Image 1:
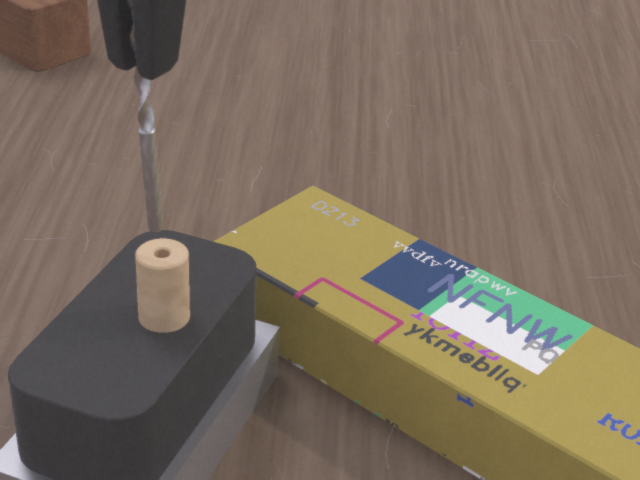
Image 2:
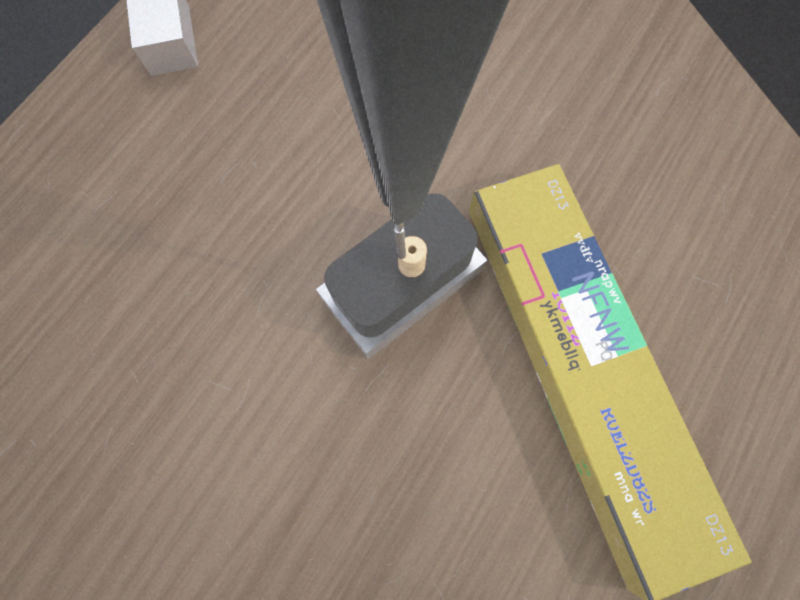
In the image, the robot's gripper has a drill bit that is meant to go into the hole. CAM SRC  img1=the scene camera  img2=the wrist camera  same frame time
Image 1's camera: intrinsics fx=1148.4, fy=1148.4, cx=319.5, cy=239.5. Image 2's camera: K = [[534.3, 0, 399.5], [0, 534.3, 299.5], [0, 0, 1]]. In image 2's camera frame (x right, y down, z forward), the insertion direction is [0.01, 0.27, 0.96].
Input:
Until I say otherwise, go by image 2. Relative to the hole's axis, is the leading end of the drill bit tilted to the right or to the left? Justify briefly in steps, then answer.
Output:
Leading end at (401, 255)
20 mm back along its center line: (399, 231)
If it were straight, that would be at (401, 233)
The difference has a component of 2.0 px to the left
At about 3.12 px/mm, that's 2.0 / 3.12 = 0.6 mm
Its back end leans asin(0.6 / 20) = 2° that way, so its leading end points to the right
Answer: right

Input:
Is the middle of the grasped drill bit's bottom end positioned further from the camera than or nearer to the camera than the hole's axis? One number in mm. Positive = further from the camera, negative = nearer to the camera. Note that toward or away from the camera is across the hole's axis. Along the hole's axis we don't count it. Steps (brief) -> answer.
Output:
Image 2: leading end at (401, 255), hole at (412, 249)
Image 1: leading end at (156, 228), hole at (161, 252)
Let g be the gap along the axis, d the offset away from image 2's camera, and s the offset to the right in image 2
s ≈ -3.7 mm
In image 2 it looks -2.3 mm out along the axis: 0.36 g + 0.93 d + 0.02 s = -2.3
In image 1 it looks 4.7 mm out along the axis: 0.82 g + 0.53 d + 0.21 s = 4.7
Solving: g = 11.0 mm, d = -6.6 mm
Answer: -6.6

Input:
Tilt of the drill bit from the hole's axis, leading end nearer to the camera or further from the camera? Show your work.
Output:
If it were straight, the drill bit would be seen about 21° from end-on
It's seen about 23° from end-on
Its back end leans 23 - 21 = 2° further from the camera, so its leading end points nearer to the camera
Answer: nearer
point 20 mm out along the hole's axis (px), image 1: (158, 170)
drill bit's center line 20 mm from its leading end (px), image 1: (147, 139)
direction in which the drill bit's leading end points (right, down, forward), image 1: [0.00, 0.84, 0.55]
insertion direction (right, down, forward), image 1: [-0.05, 0.82, 0.56]
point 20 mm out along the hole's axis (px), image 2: (412, 228)
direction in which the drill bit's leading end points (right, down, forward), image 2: [0.04, 0.31, 0.95]
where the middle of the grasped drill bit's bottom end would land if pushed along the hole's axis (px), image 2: (402, 265)
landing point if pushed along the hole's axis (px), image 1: (157, 273)
